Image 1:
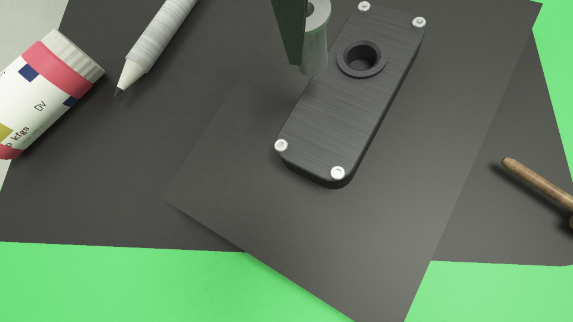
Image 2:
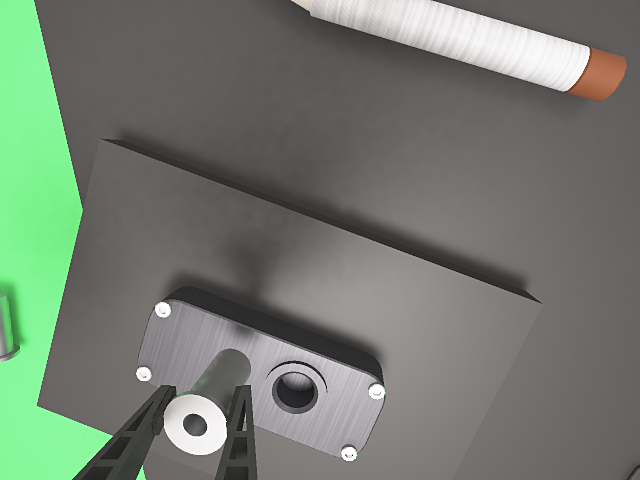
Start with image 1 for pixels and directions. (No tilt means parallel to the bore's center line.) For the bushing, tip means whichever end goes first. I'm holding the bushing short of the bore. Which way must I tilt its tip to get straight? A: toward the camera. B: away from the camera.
A

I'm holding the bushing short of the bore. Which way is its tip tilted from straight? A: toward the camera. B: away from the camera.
B

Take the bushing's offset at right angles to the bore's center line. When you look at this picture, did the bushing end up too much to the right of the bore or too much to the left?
left

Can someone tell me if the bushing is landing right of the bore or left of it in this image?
It's landing left of it.

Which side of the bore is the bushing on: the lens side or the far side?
the lens side

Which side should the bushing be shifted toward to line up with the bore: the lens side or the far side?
the far side
